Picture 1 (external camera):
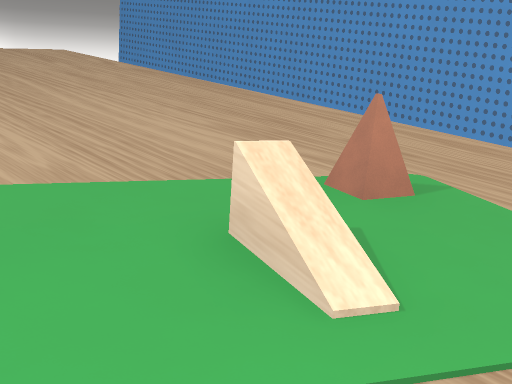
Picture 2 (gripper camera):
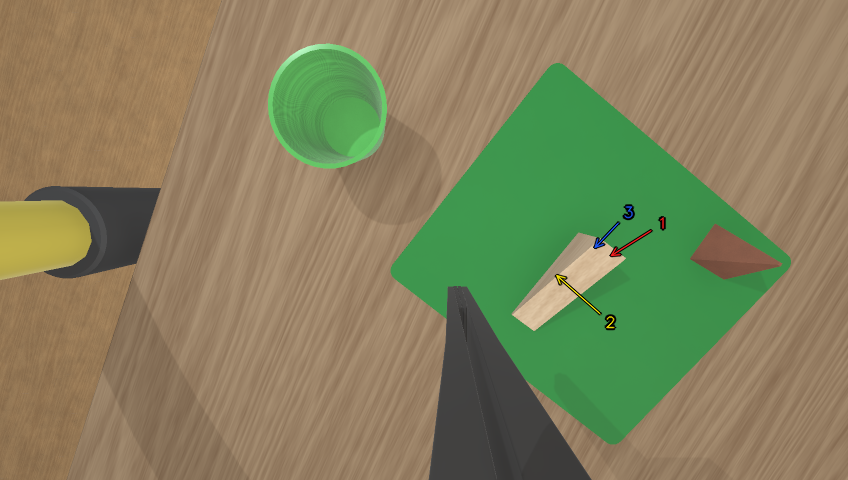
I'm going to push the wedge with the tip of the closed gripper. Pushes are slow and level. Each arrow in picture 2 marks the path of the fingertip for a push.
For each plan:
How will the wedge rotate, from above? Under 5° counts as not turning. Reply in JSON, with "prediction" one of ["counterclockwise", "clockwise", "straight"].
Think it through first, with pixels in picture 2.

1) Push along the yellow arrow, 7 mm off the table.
Center of mass: (571, 273)
Path: (600, 313) to (556, 275)
Looking along the push, its line passes 10 mm left of the center of mass.
Pushing on the left turns it clockwise.
Answer: {"prediction": "clockwise"}
